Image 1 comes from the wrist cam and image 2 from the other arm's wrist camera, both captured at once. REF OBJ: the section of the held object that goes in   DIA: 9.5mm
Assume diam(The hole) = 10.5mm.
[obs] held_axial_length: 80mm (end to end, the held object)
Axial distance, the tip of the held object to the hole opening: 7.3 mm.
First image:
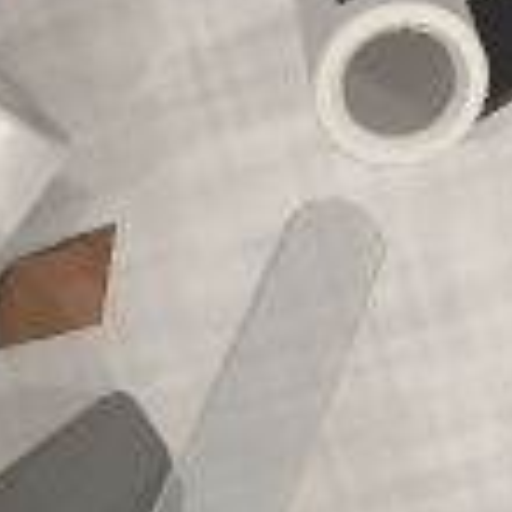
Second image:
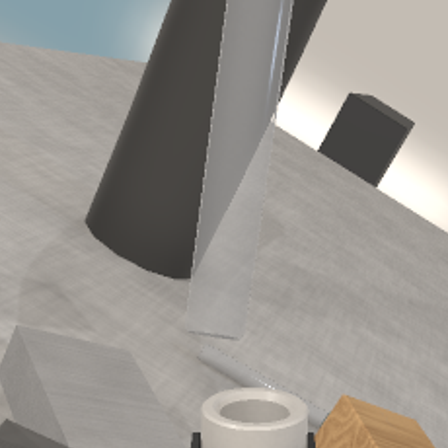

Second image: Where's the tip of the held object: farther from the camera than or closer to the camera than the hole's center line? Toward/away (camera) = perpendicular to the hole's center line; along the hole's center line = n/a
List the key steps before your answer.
The second image: tip at [214, 335], hole at [255, 406]
The first image: tip at [335, 240], hole at [399, 89]
Let g be the gap along the axis, d the offset away from the second image's camera, and s the offset to the right in the second image
s ≈ -6.3 mm
In the second image it looks 11.0 mm out along the axis: 0.92 g + 0.38 d + 0.01 s = 11.0
In the first image it looks -9.1 mm across the axis (right is positive): -0.97 d - 0.26 s = -9.1
Solving: g = 7.5 mm, d = 11.1 mm
Answer: Farther
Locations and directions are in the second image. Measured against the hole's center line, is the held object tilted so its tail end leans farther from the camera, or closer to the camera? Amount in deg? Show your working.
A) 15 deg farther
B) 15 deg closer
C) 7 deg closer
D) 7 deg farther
If it were straight, the held object would be seen about 72° from end-on
It's seen about 87° from end-on
Its tail end leans 87 - 72 = 15° farther from the camera, so its tip points closer to the camera
Answer: A
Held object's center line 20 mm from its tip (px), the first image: [287, 354]
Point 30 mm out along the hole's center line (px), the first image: [442, 248]
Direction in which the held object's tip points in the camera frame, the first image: [0.29, -0.62, 0.73]
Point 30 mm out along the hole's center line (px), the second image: [258, 195]
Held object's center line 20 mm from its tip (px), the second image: [232, 203]
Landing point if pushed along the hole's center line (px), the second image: [214, 379]
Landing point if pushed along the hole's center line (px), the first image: [328, 203]
